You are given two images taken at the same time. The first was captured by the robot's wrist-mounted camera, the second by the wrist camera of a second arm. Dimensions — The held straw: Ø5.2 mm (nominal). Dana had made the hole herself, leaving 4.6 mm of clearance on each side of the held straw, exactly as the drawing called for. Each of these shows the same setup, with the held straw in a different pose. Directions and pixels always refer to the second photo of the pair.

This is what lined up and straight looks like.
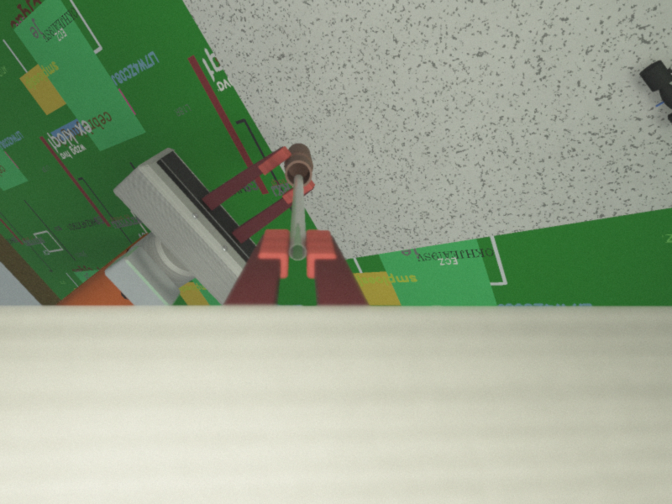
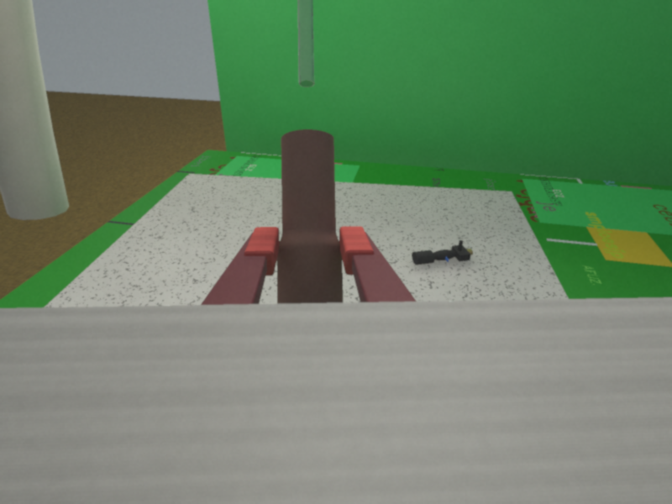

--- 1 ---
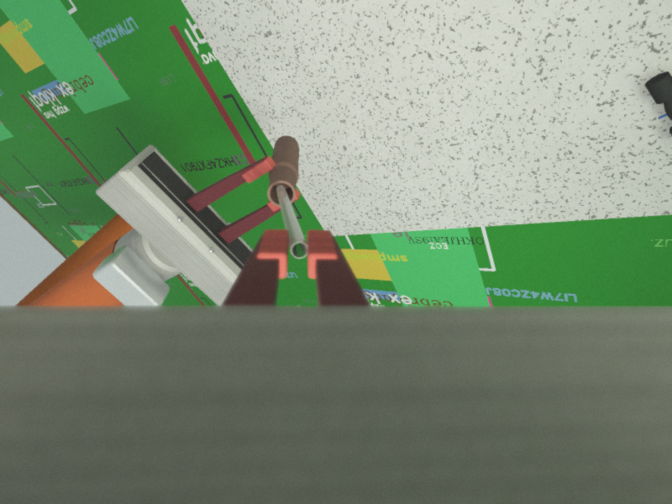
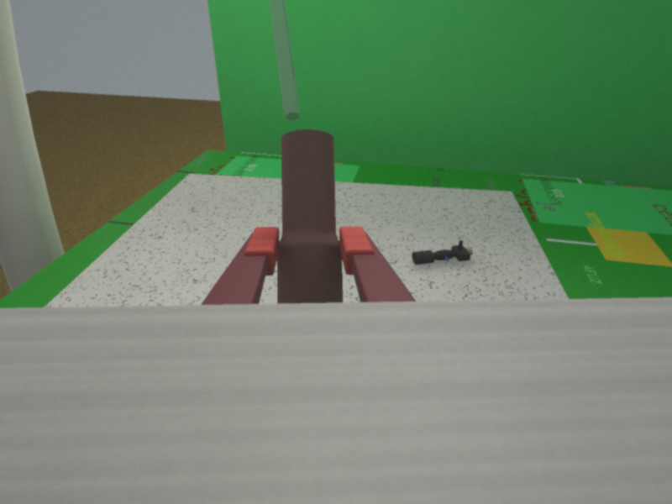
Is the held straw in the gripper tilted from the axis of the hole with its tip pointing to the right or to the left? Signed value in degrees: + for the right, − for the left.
6

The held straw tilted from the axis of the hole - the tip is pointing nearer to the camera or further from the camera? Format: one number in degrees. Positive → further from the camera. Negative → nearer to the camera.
-11

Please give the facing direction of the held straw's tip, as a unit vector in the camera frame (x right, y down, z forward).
[0.15, 0.95, -0.28]

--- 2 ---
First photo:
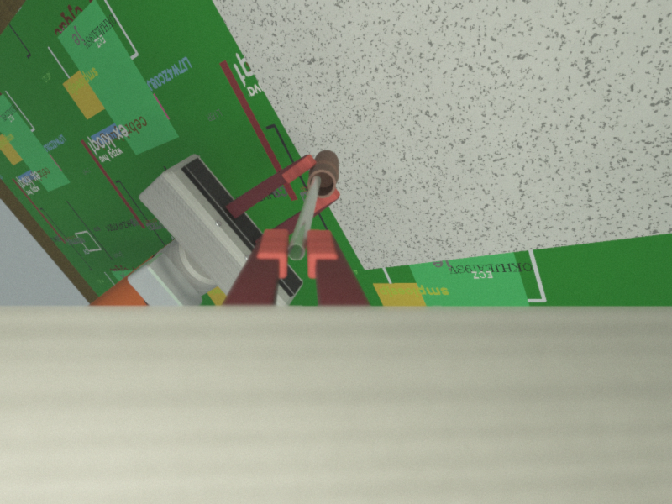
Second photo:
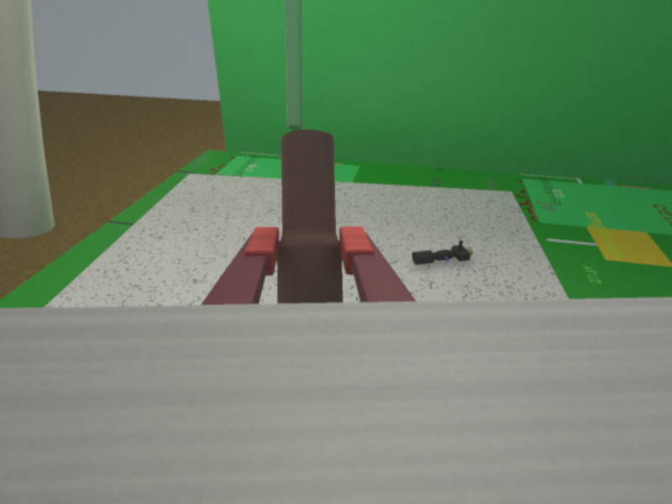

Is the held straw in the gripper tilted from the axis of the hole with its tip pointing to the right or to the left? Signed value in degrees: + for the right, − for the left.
0

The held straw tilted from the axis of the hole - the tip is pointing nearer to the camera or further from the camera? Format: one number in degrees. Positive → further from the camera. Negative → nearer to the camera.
0

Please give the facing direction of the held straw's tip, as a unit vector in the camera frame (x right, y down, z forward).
[0.02, 0.99, -0.10]

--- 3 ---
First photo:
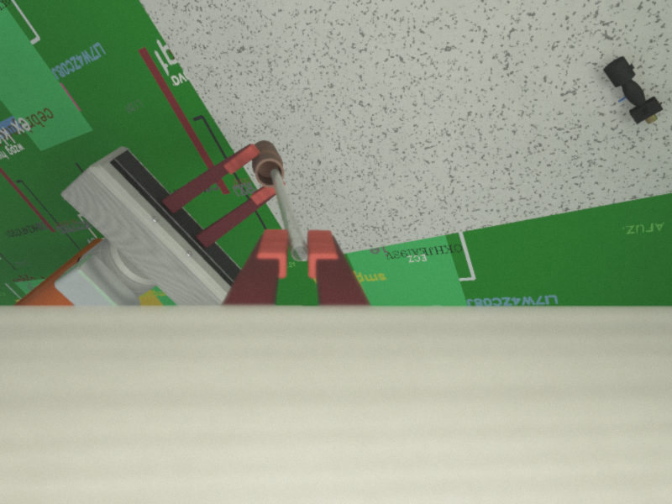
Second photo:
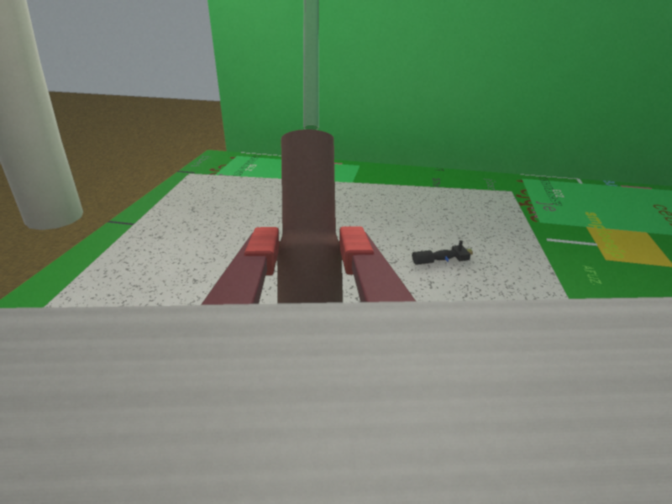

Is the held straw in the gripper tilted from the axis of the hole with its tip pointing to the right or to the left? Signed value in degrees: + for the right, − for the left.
-1

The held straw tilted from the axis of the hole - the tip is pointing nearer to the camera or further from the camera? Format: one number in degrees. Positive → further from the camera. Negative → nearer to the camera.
1

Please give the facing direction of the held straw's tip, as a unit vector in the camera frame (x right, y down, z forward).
[0.00, 1.00, -0.09]

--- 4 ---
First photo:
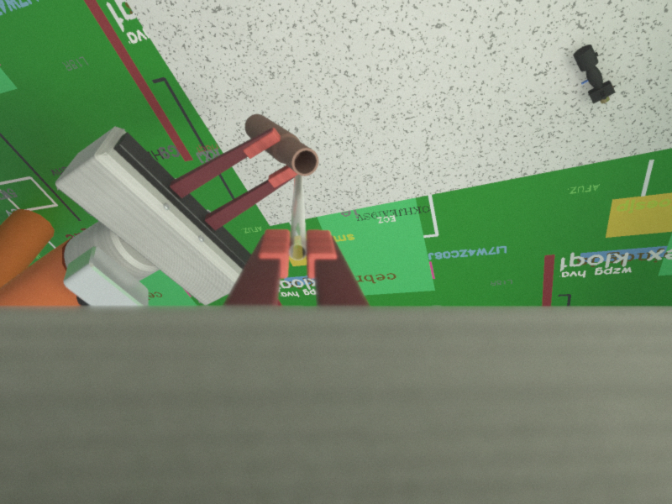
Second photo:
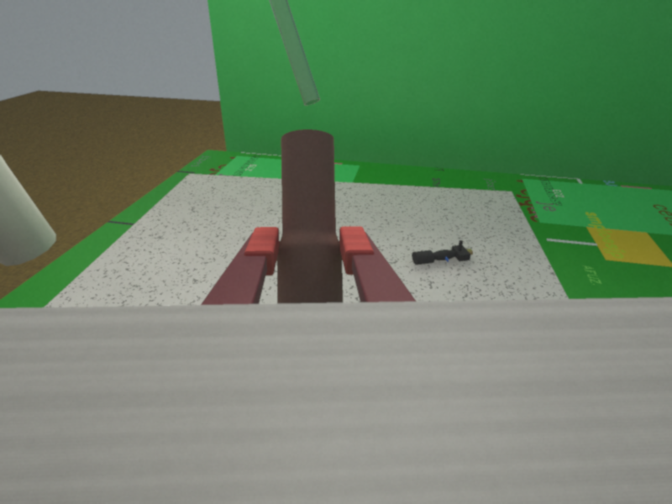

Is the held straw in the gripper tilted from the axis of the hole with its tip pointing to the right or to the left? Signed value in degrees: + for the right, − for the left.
18

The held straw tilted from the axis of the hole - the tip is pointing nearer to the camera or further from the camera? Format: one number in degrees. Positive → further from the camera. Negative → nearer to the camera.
11

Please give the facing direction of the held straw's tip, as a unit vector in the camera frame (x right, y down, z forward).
[0.32, 0.94, 0.10]

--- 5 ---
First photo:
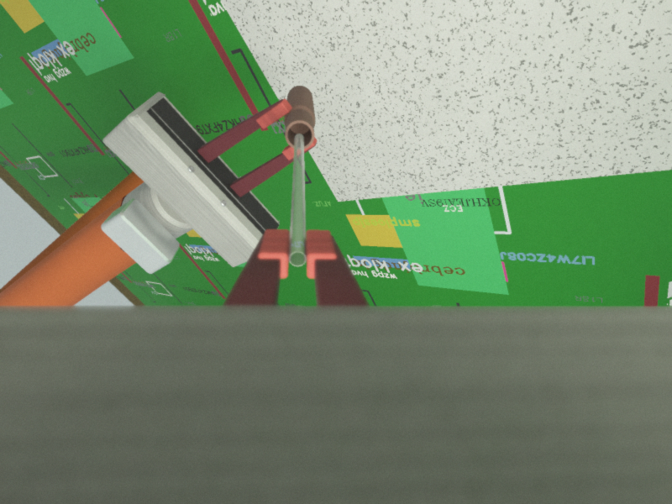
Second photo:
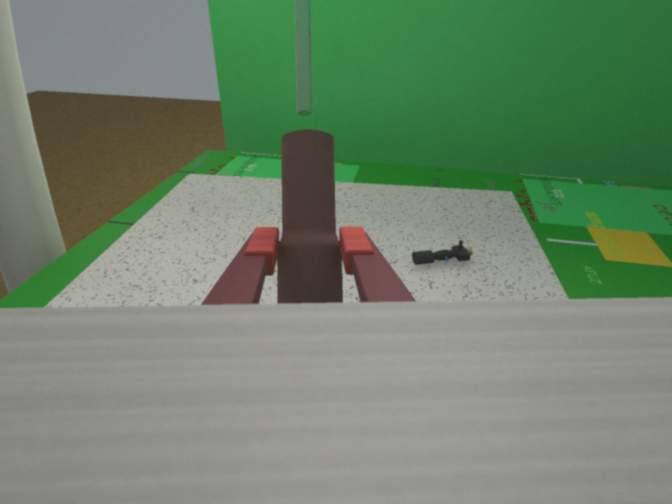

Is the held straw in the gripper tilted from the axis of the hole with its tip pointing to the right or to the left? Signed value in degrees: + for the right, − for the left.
0

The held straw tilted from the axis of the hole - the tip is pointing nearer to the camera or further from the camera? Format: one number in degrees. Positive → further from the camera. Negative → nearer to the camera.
0

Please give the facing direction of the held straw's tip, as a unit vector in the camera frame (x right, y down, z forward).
[0.03, 0.99, -0.10]
